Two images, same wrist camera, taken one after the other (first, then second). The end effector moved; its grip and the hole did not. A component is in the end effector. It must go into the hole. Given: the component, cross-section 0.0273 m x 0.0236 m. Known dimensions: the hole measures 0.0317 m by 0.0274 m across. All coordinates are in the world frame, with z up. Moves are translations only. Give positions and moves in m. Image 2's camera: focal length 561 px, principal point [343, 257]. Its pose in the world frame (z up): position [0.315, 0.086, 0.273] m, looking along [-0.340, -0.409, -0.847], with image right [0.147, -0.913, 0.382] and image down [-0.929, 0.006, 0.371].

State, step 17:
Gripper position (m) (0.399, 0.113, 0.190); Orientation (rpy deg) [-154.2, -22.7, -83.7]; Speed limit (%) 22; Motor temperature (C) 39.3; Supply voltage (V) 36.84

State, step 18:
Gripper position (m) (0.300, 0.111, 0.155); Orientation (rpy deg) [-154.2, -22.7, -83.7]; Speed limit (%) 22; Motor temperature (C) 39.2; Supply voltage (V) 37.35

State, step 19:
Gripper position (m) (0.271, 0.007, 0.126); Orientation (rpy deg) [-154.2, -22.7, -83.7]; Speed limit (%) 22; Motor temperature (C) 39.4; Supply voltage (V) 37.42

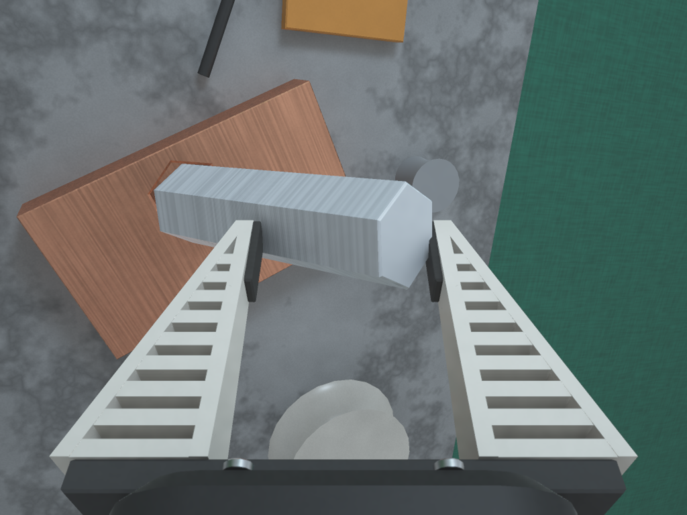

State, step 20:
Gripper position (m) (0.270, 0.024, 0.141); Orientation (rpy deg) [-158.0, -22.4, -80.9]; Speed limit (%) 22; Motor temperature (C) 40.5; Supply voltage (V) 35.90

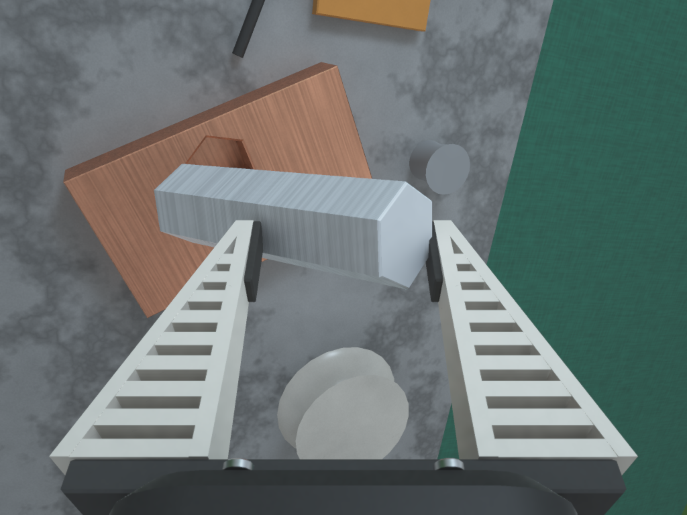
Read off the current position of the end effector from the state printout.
(0.270, 0.024, 0.141)
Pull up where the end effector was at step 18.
(0.300, 0.111, 0.155)
